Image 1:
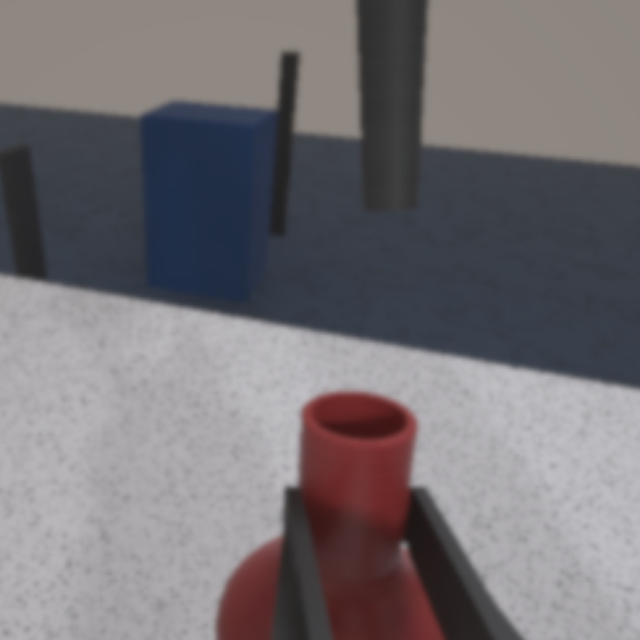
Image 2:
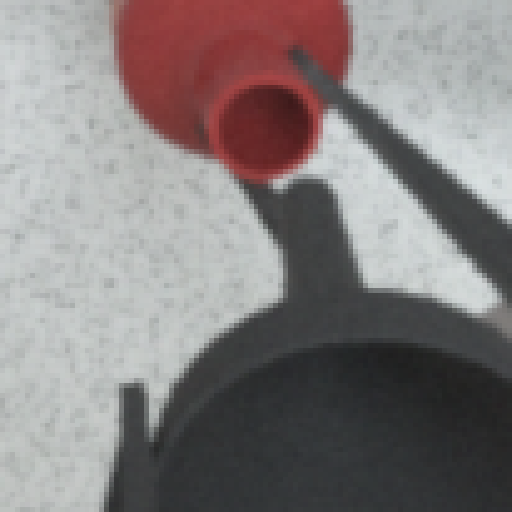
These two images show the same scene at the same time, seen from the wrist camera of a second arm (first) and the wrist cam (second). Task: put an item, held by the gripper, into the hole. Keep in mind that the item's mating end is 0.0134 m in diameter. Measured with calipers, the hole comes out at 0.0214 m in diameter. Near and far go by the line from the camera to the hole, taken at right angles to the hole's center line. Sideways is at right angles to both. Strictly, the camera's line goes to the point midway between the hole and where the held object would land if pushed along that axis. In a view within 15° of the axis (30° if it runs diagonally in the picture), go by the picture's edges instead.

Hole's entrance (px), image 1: (358, 415)
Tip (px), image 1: (390, 207)
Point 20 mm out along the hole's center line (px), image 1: (366, 332)
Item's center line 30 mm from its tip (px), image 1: (391, 43)
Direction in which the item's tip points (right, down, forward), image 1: [0.07, 0.95, 0.30]
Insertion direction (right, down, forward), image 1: [0.00, 0.93, 0.36]
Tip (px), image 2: (308, 202)
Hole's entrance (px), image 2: (265, 128)
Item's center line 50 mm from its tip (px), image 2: (334, 345)
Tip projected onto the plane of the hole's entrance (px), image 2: (271, 116)
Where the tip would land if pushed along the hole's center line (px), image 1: (370, 412)
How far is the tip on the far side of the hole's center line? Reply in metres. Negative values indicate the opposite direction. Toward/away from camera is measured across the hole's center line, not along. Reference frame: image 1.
+0.0020
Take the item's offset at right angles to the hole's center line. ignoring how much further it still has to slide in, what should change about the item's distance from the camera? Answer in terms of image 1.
make it closer
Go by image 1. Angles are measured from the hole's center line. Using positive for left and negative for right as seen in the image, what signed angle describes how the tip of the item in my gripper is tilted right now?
-5°
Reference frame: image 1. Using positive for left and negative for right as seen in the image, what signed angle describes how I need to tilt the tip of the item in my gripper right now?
5°
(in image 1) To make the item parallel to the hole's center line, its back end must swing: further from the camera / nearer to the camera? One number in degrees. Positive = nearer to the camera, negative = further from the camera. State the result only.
+3
